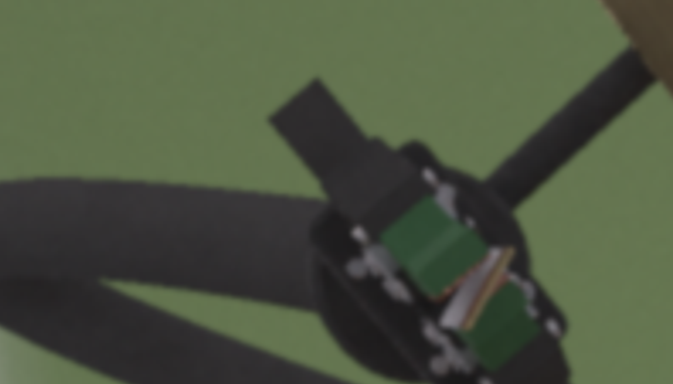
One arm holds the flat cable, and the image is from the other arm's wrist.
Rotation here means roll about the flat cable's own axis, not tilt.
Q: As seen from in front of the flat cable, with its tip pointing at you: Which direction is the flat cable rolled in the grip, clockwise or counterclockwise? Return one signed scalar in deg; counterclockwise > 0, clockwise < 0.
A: +20
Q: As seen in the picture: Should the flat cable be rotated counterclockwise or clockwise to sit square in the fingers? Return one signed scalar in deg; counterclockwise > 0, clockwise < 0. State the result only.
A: -20
